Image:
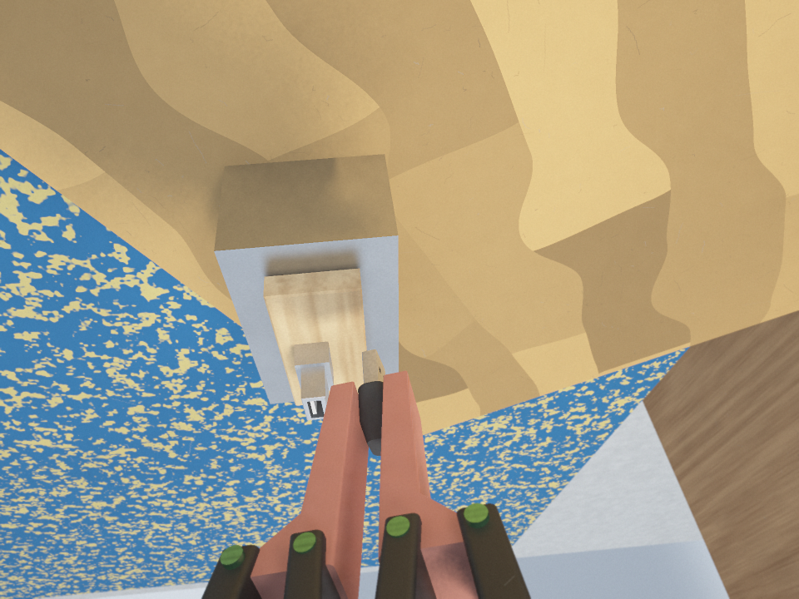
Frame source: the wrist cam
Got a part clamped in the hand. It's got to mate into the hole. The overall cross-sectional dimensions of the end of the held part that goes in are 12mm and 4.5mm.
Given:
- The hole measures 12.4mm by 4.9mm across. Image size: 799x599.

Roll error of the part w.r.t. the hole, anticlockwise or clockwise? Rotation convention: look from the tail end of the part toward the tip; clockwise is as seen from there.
anticlockwise

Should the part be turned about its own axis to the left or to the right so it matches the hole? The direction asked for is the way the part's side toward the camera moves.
right

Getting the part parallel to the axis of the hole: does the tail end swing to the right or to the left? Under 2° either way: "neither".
neither
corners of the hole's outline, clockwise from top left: (306, 401), (320, 400), (324, 416), (311, 418)
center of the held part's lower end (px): (373, 360)
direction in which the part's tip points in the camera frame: [-0.09, -0.75, 0.65]
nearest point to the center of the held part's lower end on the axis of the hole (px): (316, 419)
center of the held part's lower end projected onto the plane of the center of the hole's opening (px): (372, 349)

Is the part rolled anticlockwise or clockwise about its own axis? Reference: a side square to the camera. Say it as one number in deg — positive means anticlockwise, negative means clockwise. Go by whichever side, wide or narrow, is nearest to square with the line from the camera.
12

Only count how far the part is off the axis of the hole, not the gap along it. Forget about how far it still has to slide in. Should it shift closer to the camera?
No

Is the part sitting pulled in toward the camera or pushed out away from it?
Pulled in toward the camera, 35.4 mm.
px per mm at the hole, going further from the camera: 1.4

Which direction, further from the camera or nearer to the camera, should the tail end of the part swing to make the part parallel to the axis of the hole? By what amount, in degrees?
further, 2°
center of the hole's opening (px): (316, 409)
